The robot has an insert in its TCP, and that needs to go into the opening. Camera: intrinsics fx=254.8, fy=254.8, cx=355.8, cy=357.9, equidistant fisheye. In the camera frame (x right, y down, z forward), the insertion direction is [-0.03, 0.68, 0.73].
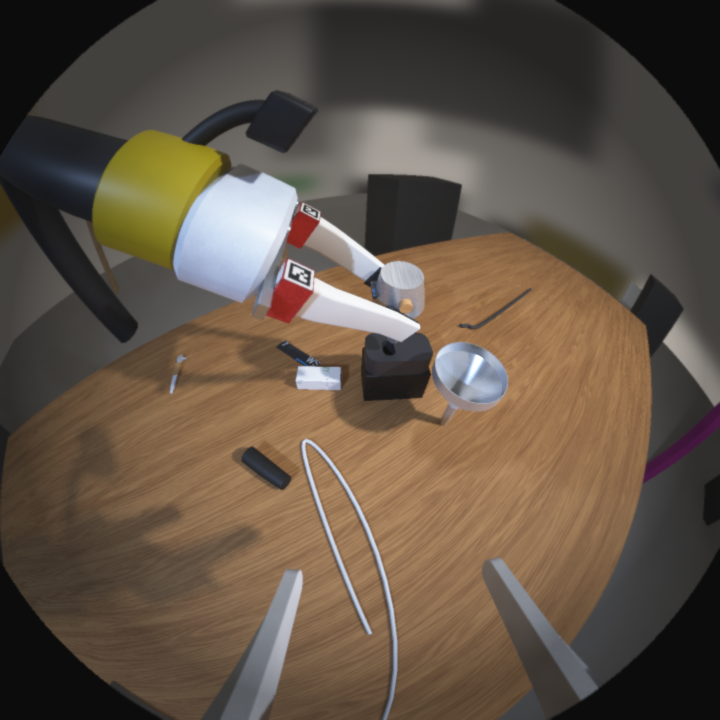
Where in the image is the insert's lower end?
(392, 335)

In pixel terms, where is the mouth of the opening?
(388, 347)

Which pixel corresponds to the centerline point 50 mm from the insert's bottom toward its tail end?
(399, 294)

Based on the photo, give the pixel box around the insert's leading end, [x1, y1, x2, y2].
[386, 327, 398, 343]

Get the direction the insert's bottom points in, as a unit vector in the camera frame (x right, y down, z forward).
[0.01, 0.53, 0.85]

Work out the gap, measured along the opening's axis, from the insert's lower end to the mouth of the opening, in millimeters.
15.6 mm

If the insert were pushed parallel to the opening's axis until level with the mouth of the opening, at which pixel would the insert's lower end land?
(390, 347)

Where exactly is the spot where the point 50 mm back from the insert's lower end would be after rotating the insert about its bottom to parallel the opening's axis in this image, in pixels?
(400, 286)

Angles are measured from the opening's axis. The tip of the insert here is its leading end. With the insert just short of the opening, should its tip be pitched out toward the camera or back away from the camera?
Out toward the camera

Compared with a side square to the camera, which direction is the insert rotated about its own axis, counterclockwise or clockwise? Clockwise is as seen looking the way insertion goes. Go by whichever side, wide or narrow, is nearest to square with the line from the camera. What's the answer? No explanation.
counterclockwise

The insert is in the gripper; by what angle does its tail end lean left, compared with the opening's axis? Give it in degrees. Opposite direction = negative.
0
